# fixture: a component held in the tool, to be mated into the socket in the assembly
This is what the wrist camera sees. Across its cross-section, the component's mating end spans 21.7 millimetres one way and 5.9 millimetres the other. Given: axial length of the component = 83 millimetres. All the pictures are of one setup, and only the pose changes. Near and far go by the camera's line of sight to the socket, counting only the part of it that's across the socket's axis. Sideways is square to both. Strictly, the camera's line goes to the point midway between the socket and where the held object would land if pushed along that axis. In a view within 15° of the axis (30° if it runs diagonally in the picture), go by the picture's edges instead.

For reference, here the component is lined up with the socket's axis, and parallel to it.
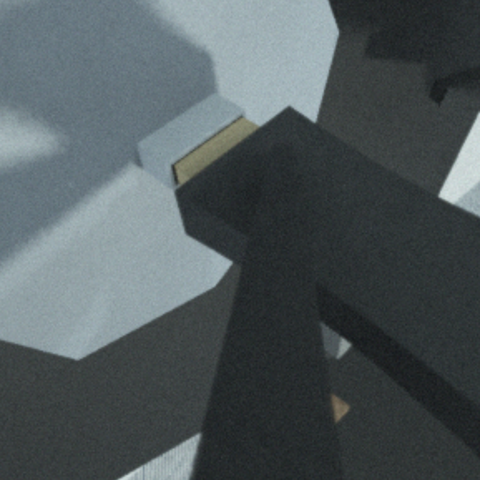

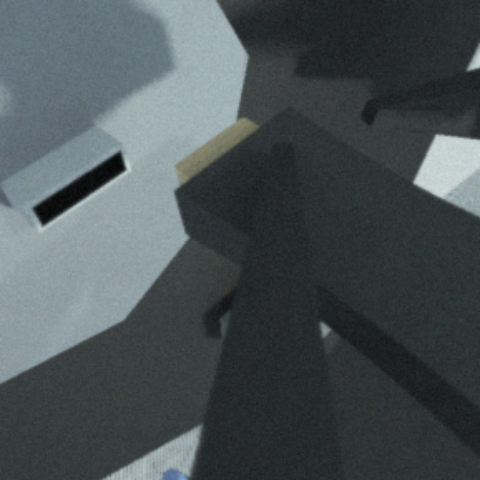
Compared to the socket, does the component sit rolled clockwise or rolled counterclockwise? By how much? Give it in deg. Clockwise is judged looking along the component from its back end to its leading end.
0°

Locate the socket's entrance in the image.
(82, 187)

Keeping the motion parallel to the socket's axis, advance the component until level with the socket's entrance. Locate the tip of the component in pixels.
(175, 127)

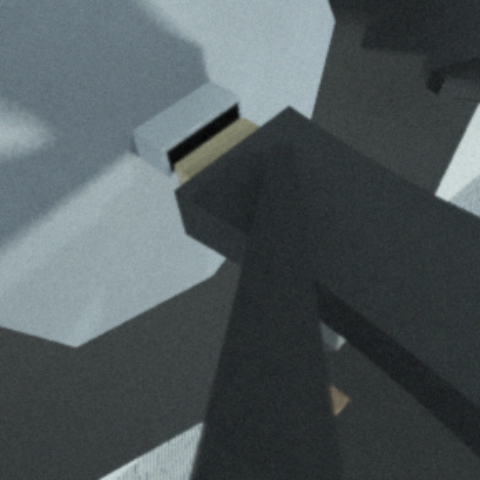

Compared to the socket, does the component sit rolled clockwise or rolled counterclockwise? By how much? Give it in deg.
0°

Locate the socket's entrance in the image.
(205, 136)

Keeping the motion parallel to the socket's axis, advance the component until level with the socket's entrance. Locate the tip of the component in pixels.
(203, 144)

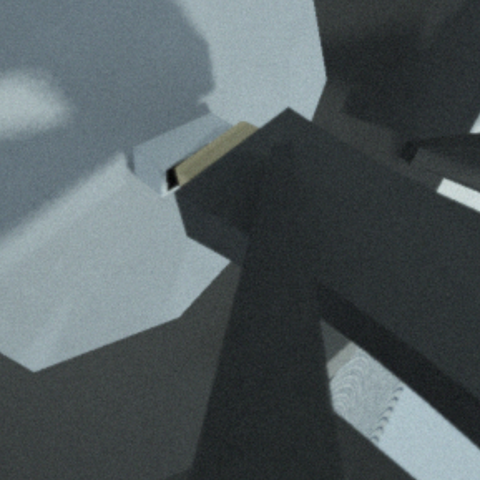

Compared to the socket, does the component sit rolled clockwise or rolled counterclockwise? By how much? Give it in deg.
counterclockwise, 11°

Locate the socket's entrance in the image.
(203, 161)

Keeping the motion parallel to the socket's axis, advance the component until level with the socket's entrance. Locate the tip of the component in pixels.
(203, 147)

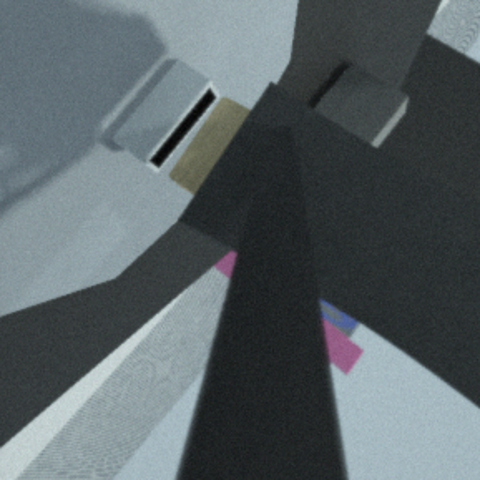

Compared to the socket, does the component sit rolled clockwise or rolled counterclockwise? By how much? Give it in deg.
clockwise, 1°

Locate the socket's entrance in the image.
(184, 128)

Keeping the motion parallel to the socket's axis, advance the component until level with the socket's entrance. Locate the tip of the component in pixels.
(173, 120)

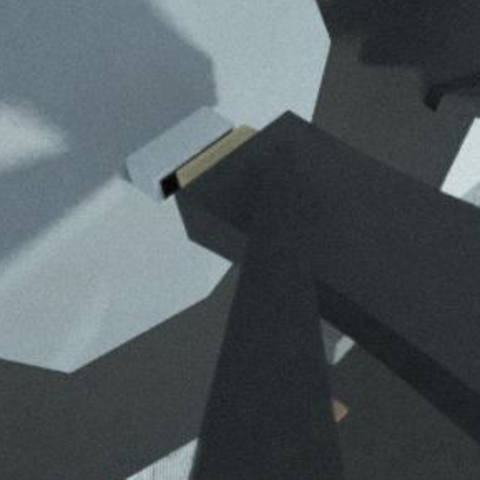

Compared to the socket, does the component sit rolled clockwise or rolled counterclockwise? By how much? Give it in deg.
0°

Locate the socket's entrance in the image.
(199, 163)

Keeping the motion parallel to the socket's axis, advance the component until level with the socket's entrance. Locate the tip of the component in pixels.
(211, 155)

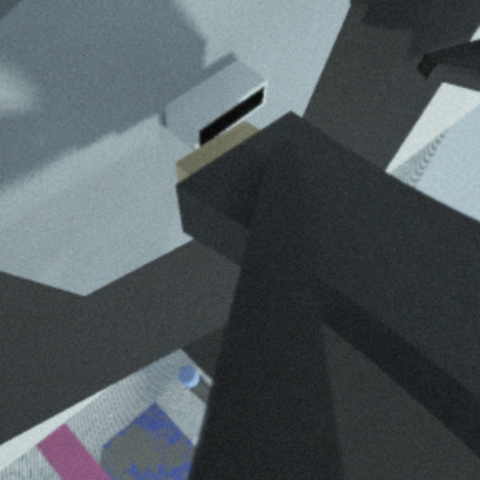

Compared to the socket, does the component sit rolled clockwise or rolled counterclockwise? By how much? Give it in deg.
clockwise, 5°

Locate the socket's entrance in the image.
(233, 116)

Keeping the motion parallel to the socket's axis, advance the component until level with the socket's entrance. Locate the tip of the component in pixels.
(198, 140)

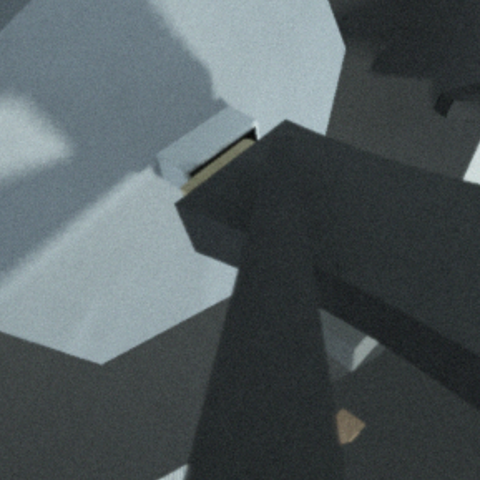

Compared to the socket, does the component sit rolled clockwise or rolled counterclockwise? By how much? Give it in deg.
counterclockwise, 1°

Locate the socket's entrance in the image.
(225, 158)

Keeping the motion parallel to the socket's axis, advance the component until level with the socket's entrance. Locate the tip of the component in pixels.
(211, 169)
